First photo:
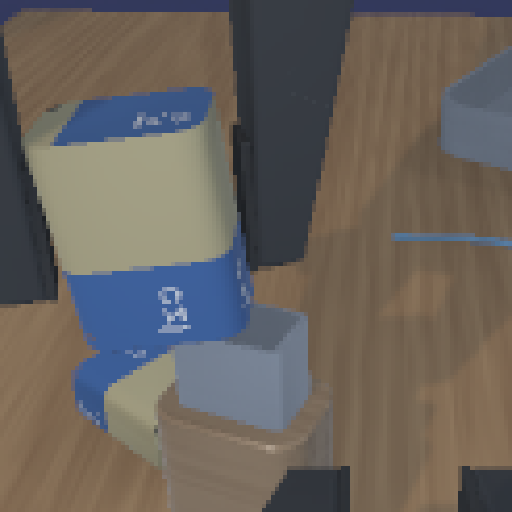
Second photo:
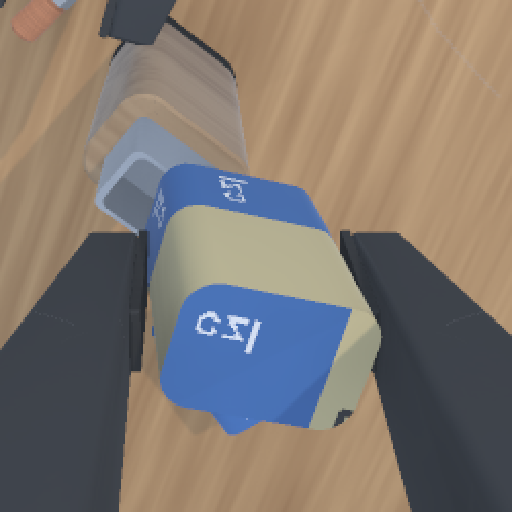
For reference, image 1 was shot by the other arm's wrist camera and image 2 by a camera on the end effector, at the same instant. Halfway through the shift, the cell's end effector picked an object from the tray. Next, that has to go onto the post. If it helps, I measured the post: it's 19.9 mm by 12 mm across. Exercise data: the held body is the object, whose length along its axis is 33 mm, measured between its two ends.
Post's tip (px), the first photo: (238, 321)
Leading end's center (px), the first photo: (172, 315)
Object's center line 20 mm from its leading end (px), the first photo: (143, 202)
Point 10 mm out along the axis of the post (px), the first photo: (234, 267)
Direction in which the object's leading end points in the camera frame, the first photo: [0.12, 0.86, 0.50]
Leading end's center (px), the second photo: (228, 223)
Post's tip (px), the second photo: (163, 210)
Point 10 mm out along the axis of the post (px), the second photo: (161, 241)
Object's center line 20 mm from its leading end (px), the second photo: (251, 295)
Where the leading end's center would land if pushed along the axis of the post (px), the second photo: (228, 215)
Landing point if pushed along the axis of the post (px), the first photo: (174, 328)
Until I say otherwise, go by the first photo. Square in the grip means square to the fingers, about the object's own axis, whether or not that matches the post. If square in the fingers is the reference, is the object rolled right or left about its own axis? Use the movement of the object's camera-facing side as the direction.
Left
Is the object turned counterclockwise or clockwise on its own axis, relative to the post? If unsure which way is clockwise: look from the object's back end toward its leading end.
Counterclockwise
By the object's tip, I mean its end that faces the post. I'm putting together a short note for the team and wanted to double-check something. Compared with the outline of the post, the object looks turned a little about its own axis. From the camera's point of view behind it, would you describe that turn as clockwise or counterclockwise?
Counterclockwise
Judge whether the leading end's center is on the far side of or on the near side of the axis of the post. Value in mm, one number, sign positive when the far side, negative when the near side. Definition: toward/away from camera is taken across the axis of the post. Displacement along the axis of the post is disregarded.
0
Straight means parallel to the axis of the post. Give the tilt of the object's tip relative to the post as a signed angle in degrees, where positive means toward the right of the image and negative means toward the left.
+6.5°
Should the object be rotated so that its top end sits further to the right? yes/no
yes
